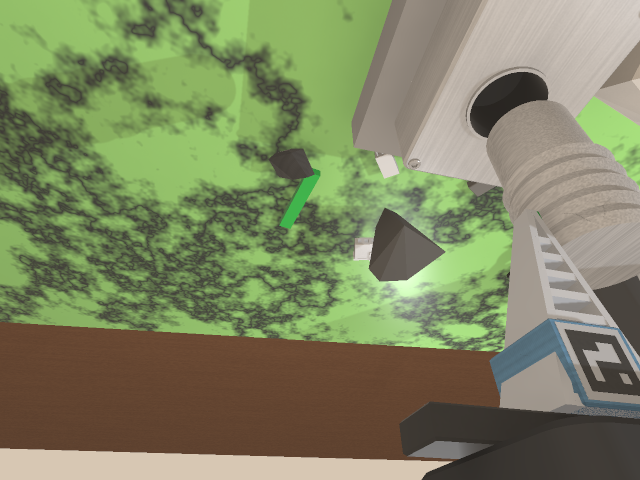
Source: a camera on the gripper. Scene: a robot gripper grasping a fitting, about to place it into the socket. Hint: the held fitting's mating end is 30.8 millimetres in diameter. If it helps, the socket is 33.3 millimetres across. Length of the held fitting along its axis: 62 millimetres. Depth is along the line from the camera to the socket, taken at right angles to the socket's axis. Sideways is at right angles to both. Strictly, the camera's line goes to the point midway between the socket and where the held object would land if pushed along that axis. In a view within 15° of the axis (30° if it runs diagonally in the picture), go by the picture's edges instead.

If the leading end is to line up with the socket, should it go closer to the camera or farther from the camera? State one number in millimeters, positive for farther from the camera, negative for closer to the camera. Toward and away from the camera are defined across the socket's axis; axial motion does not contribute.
+7.0

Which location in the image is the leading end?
x=526, y=134

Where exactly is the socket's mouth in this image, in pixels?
x=508, y=107

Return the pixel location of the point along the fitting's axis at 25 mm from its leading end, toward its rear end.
x=551, y=176

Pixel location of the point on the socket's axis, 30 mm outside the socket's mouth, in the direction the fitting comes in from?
x=531, y=147

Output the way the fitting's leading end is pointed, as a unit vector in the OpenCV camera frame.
[0.00, -0.76, 0.65]

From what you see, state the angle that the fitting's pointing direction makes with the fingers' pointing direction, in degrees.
0

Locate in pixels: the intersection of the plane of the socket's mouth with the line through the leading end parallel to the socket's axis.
x=503, y=96
